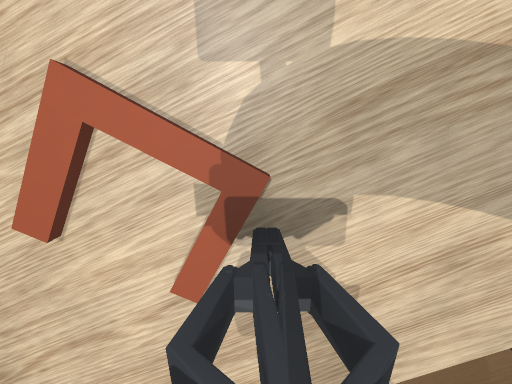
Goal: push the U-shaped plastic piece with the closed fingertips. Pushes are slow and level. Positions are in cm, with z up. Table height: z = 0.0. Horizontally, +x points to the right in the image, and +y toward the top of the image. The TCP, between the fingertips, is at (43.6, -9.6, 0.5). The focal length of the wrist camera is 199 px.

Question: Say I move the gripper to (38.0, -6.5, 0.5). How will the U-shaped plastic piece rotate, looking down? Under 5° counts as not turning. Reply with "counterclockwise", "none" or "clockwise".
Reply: none

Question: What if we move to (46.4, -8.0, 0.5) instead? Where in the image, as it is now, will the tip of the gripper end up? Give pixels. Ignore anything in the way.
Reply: (304, 223)
